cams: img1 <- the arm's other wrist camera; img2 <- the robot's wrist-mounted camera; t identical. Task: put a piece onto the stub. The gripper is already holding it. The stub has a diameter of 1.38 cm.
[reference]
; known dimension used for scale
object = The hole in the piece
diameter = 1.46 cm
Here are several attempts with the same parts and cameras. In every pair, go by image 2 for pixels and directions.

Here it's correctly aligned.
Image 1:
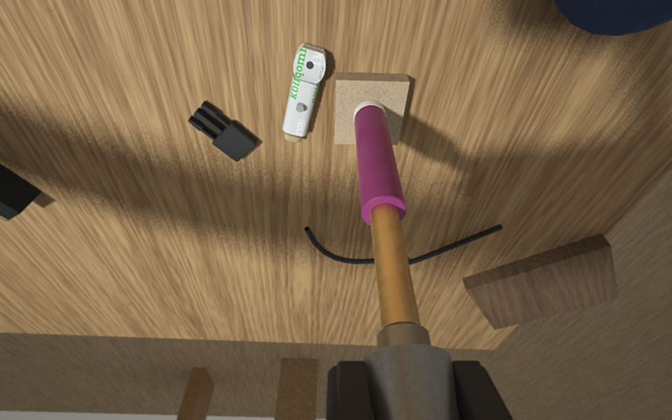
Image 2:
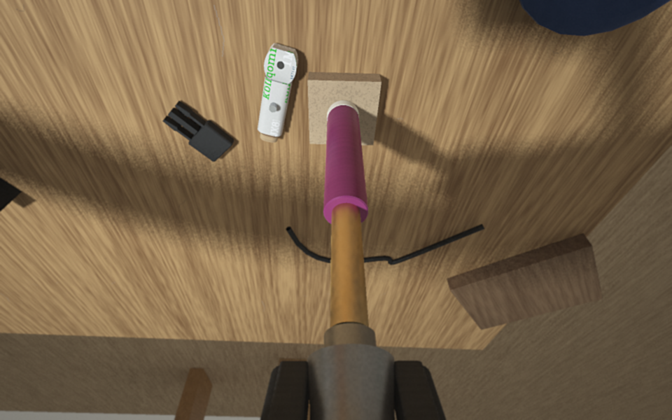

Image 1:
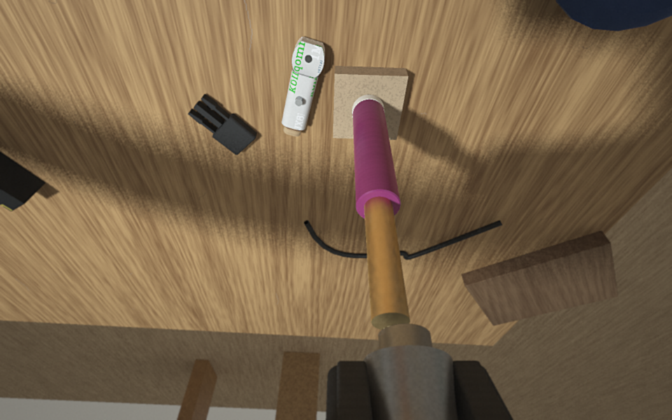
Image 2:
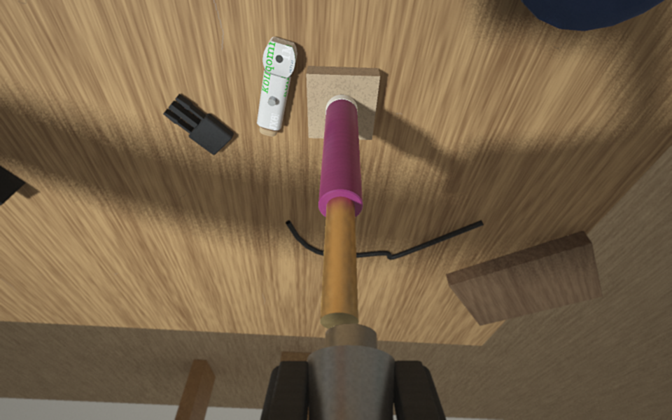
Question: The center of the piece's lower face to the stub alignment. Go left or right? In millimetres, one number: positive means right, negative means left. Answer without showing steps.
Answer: -4.1

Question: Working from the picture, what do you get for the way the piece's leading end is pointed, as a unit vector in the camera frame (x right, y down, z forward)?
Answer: [0.04, -0.72, 0.70]

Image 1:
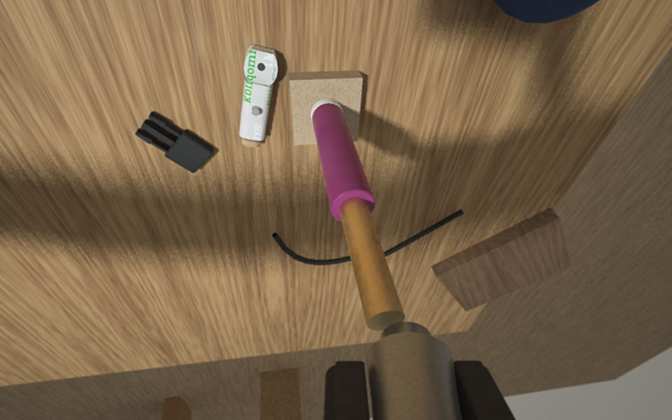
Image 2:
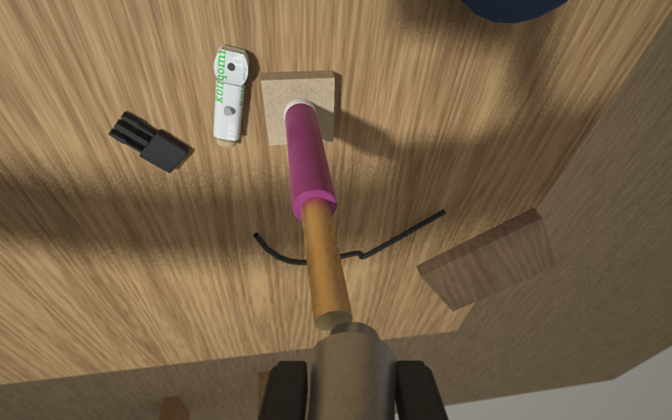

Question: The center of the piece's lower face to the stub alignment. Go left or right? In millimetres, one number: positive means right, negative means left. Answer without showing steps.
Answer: -6.0

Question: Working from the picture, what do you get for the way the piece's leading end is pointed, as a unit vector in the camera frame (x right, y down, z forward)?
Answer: [0.09, -0.49, 0.87]

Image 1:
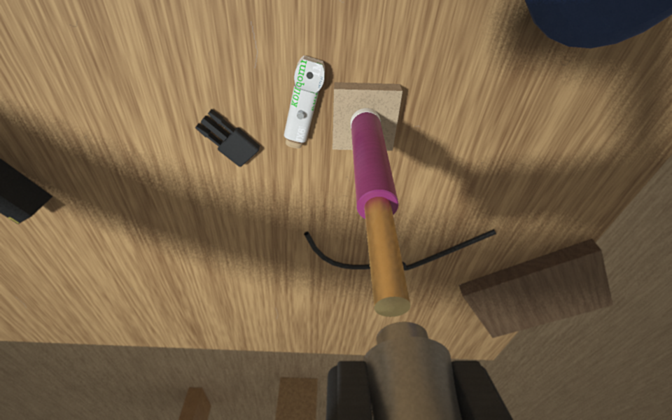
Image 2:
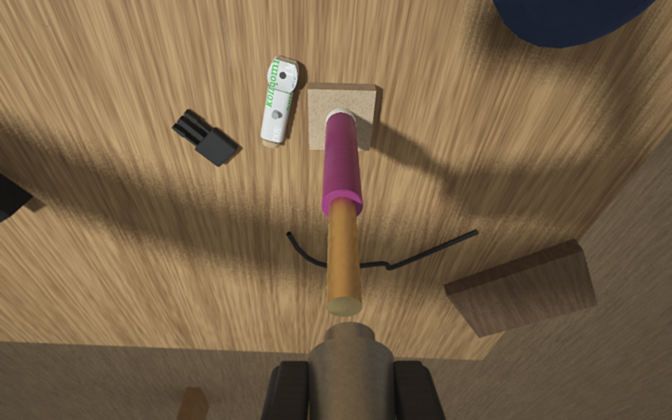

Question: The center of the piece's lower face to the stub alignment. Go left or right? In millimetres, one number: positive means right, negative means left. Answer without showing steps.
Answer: -1.7

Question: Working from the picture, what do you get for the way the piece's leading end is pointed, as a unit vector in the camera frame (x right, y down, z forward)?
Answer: [0.01, -0.58, 0.82]

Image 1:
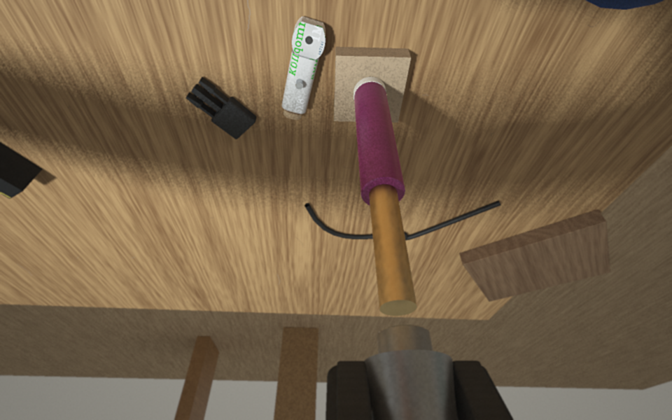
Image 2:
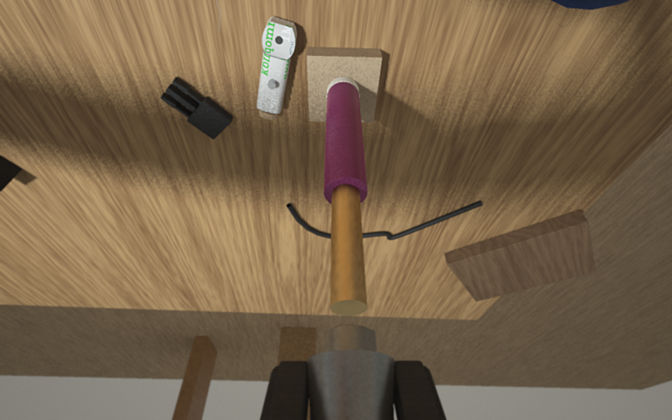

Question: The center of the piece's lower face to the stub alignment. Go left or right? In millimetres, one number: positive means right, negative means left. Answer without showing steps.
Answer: -0.1

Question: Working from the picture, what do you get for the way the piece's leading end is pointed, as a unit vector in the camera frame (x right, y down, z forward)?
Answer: [0.01, -0.77, 0.64]
